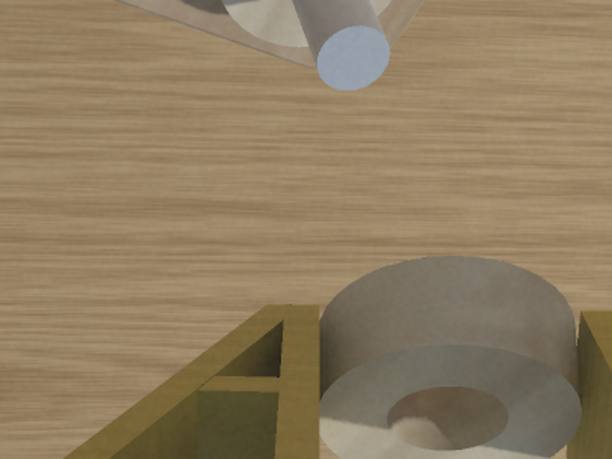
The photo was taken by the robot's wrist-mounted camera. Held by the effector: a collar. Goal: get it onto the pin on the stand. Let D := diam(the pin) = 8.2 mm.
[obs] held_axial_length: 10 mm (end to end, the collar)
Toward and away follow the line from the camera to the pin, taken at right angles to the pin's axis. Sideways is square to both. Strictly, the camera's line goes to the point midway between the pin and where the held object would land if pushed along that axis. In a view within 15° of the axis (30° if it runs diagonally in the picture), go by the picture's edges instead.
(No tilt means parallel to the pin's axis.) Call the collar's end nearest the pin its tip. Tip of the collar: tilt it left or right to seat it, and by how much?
Left by 16°
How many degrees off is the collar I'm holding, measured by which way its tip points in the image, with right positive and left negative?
16°
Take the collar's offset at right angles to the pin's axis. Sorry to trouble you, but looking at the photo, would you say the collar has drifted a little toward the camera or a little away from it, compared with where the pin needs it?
away
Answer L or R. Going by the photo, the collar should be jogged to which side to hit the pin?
R
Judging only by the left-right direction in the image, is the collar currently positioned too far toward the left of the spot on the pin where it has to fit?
Yes
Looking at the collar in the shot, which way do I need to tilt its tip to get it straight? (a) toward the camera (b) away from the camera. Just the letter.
b
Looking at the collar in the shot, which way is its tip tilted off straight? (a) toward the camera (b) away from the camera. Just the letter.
a
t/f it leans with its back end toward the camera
false
